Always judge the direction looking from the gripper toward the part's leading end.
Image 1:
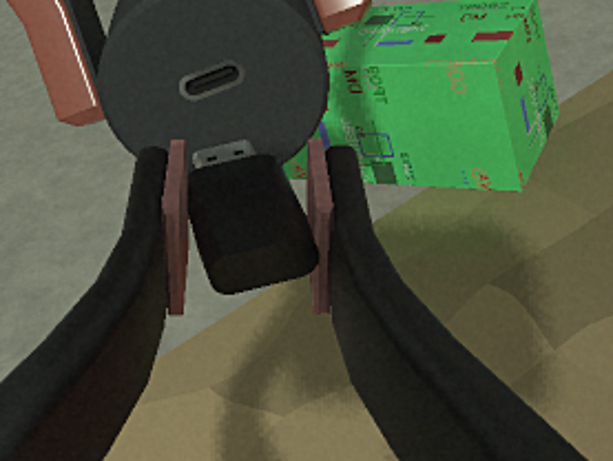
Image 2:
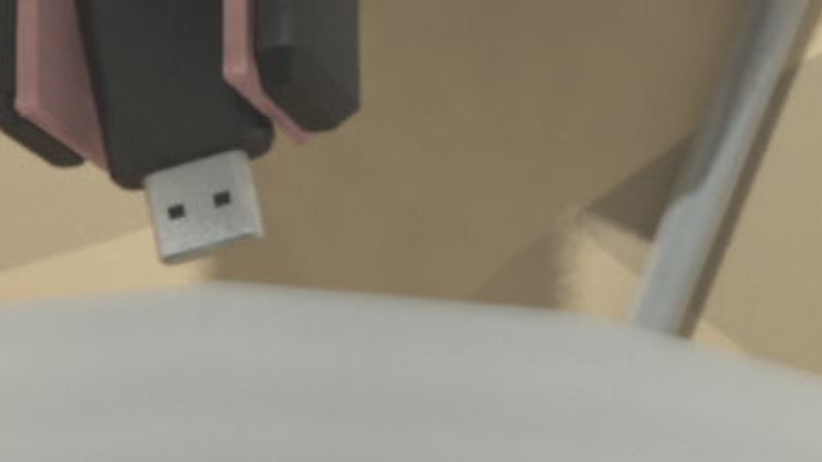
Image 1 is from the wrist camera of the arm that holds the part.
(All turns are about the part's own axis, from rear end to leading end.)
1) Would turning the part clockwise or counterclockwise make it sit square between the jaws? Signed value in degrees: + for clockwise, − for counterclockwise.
8.1
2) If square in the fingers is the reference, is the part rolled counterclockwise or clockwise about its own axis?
counterclockwise
